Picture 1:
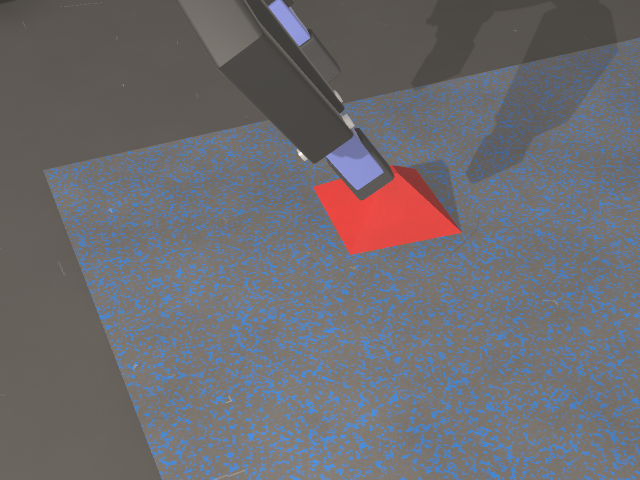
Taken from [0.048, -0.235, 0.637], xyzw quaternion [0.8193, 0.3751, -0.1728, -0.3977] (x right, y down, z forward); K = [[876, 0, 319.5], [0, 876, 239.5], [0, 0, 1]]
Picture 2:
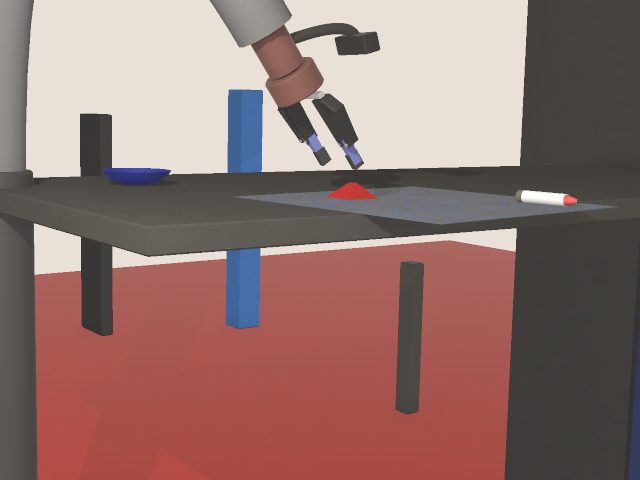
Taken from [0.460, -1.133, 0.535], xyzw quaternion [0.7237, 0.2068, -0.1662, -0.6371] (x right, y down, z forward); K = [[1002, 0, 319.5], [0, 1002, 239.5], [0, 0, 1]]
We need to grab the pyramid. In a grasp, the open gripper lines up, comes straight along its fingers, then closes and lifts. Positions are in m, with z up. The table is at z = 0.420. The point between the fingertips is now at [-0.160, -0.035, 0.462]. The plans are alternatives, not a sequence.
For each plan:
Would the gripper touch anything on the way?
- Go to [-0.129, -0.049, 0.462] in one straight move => No
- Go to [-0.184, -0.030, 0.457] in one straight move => No
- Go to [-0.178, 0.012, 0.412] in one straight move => Yes
